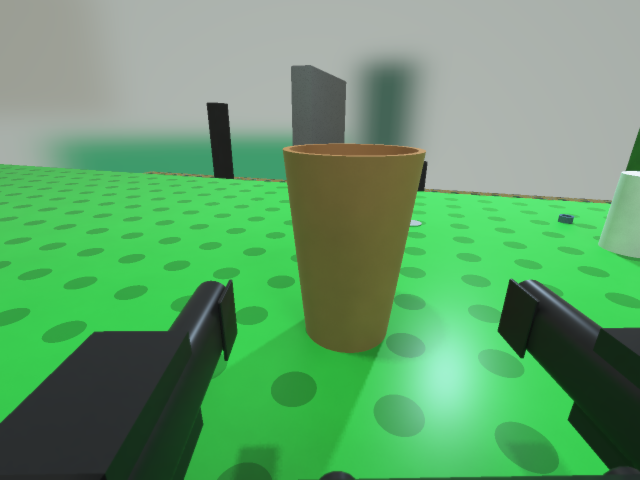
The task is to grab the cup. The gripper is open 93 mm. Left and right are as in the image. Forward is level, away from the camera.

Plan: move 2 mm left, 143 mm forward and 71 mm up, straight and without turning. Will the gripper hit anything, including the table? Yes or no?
Yes

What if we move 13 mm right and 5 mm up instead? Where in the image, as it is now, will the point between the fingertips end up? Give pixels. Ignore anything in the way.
(408, 295)

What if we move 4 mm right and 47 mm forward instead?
(364, 253)
